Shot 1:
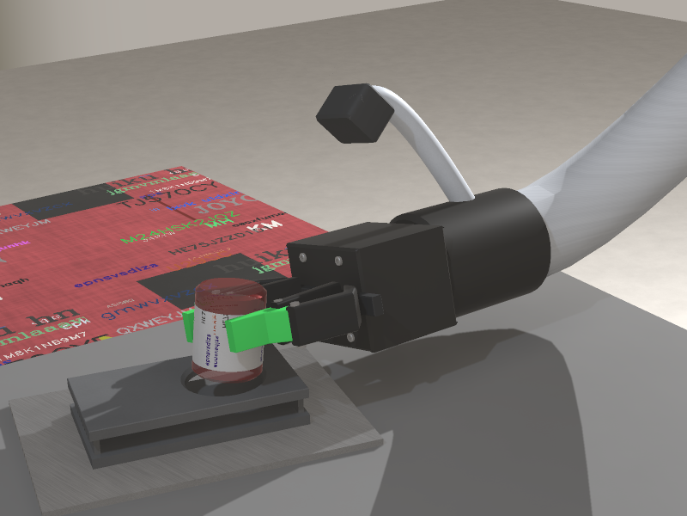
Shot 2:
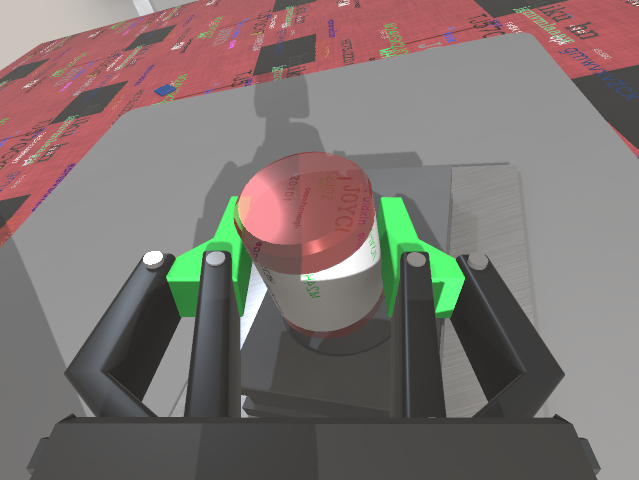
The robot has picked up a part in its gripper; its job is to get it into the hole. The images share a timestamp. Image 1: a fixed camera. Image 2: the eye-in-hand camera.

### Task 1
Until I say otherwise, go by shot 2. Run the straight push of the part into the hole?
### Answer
No. Tilt the part's back end 8.3 deg away from the camera, pivoting on its lower end. Shift the part 3.9 mm right. Then slide it straight in.
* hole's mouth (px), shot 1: (223, 376)
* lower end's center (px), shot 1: (227, 371)
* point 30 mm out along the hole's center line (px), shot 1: (220, 323)
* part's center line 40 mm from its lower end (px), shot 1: (230, 297)
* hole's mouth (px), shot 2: (345, 297)
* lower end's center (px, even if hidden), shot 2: (331, 291)
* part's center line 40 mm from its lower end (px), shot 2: (304, 209)
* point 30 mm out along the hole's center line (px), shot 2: (326, 232)
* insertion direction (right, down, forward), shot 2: [0.23, 0.72, 0.66]
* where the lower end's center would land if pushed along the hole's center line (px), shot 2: (333, 299)
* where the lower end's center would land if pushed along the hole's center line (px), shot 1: (227, 379)
